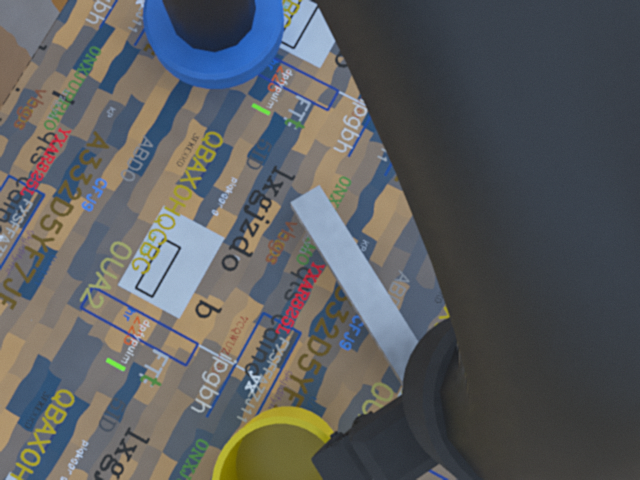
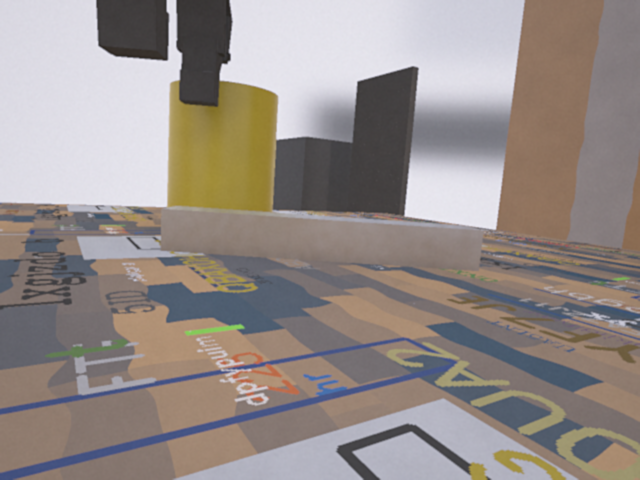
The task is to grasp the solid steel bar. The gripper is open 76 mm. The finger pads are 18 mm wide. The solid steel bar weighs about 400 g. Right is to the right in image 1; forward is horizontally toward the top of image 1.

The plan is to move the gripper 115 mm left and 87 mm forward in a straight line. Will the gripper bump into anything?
No
